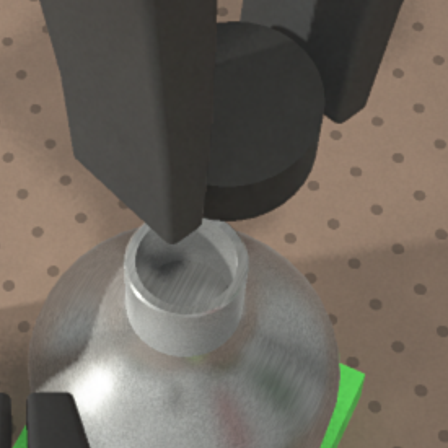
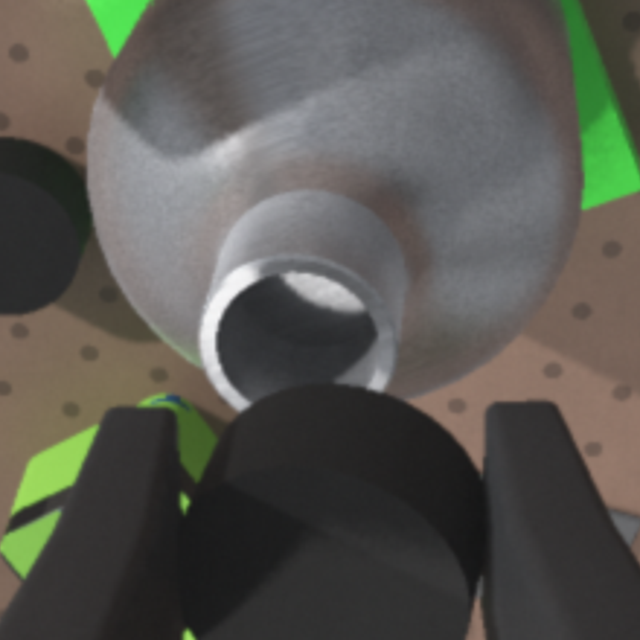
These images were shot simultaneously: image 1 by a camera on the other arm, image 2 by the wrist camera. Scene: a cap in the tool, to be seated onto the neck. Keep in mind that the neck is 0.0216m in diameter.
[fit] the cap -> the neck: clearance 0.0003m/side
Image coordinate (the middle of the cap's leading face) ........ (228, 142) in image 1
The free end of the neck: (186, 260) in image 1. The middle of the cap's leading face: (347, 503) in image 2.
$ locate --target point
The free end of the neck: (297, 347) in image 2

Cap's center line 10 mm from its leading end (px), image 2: (324, 571)

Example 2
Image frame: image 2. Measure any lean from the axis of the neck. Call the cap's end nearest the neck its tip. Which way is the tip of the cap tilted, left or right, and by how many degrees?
Right, 6.4 degrees

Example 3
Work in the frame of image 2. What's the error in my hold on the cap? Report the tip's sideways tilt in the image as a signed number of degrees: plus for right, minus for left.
6.4°
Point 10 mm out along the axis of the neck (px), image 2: (287, 393)
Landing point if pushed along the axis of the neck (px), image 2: (368, 350)
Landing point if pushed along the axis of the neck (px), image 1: (219, 235)
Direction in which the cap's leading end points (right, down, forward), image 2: [0.22, -0.47, 0.85]

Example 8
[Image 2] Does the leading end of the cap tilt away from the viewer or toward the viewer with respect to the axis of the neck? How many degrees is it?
Toward, 4.8°

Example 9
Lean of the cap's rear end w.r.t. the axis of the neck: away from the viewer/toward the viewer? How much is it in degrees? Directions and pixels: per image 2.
Away, 4.8°
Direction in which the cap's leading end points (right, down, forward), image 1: [0.18, 0.33, 0.93]
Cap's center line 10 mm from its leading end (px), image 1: (228, 112)
